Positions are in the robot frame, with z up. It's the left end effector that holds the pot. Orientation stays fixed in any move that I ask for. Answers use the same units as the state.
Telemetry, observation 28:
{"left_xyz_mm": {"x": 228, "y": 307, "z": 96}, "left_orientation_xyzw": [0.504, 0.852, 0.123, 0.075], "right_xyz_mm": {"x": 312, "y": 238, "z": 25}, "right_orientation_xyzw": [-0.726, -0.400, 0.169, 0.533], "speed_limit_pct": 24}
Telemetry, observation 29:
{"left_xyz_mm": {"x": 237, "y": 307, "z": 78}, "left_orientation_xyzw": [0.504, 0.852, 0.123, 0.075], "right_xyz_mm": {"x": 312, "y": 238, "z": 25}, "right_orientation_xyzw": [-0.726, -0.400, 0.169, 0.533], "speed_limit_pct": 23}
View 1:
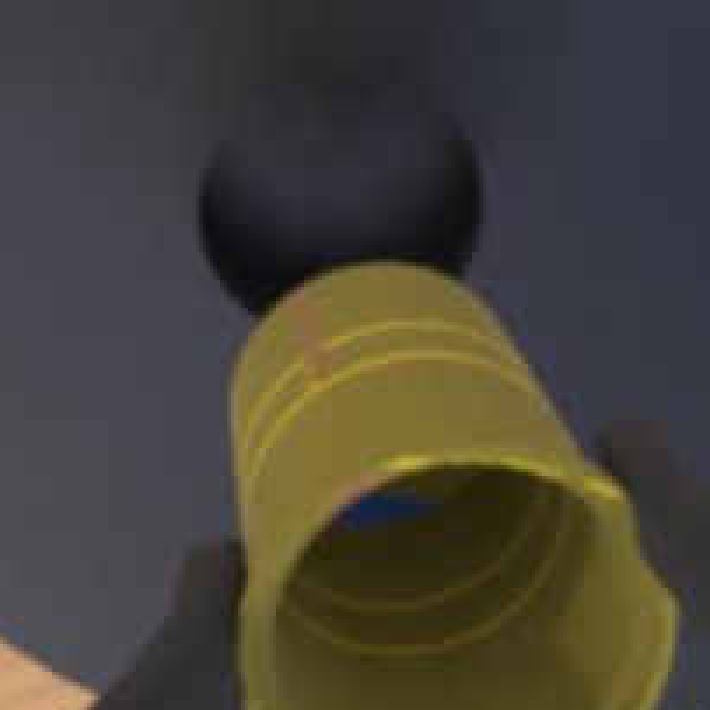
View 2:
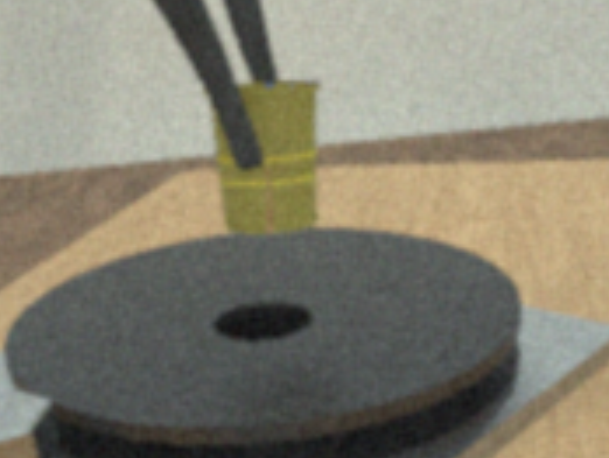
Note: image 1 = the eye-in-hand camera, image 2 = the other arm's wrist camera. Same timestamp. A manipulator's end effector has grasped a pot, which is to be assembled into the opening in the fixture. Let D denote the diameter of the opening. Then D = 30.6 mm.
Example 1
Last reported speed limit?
23%

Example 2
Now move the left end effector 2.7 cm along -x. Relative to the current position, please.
{"x": -27, "y": 0, "z": 0}
